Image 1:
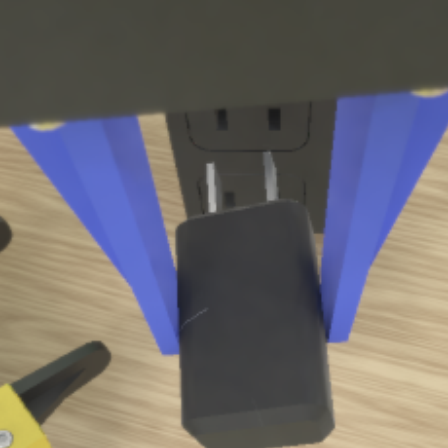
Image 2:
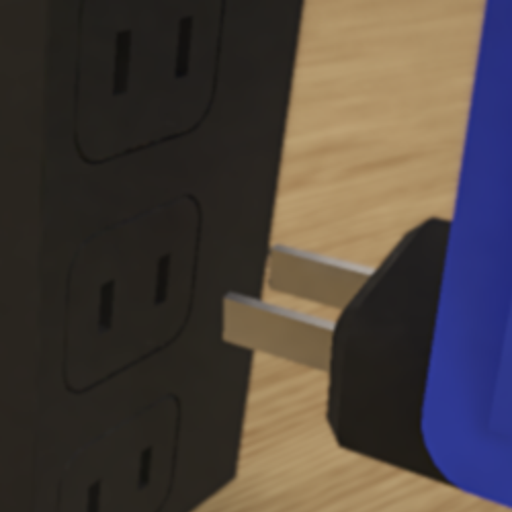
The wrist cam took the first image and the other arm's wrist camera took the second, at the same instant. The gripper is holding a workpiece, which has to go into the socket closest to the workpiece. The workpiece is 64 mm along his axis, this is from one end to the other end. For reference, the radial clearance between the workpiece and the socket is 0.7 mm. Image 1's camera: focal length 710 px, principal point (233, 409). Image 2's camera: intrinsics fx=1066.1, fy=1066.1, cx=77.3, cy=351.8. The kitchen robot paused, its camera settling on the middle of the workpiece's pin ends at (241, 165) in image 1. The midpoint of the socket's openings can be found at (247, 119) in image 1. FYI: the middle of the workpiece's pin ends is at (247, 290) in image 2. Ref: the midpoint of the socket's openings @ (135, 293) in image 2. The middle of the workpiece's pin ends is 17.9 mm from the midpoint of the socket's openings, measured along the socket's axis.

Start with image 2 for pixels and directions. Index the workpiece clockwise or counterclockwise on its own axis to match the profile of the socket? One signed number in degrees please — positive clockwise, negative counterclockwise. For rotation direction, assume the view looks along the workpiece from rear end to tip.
11

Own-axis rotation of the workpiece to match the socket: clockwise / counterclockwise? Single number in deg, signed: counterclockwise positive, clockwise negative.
-11

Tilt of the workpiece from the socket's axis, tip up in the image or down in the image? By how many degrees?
down, 4 degrees

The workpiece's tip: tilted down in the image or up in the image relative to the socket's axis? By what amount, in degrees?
down, 4 degrees

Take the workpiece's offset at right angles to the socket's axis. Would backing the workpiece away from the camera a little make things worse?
No

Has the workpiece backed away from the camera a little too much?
No

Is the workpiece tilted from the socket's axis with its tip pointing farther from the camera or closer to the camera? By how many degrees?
closer, 5 degrees

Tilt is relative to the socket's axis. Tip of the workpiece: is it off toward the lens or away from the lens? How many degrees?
Toward the lens, 5°

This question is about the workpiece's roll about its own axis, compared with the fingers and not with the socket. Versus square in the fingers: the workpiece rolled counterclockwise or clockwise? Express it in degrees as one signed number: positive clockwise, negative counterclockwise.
-11

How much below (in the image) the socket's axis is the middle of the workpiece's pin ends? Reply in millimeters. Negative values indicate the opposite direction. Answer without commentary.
-5.8

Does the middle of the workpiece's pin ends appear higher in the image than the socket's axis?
yes

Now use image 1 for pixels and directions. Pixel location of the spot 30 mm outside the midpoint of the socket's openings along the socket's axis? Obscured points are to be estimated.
(242, 229)

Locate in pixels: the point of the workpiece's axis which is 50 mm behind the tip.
(256, 373)

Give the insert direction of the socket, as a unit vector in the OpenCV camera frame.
[0.05, -0.95, 0.30]

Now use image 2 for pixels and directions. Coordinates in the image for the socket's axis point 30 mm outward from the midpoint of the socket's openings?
(324, 369)

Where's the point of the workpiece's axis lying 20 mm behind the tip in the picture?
(400, 333)

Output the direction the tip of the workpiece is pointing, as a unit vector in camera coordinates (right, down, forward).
[-0.82, -0.29, 0.49]

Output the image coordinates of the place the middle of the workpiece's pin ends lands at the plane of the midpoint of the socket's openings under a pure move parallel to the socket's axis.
(136, 248)

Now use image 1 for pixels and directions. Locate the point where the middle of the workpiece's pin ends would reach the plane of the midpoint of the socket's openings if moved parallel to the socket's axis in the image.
(244, 98)

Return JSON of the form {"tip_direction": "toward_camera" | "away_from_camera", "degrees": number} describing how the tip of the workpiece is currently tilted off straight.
{"tip_direction": "away_from_camera", "degrees": 2}

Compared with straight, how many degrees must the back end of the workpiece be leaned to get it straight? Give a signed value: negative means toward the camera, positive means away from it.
+2°

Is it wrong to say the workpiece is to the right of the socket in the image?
Yes
